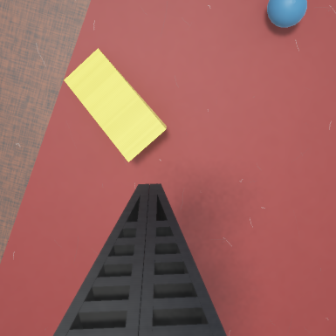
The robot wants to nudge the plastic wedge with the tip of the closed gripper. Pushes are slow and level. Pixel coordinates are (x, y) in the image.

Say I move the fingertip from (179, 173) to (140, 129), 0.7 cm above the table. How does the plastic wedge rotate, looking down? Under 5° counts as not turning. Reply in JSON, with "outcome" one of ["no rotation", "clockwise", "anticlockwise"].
{"outcome": "no rotation"}
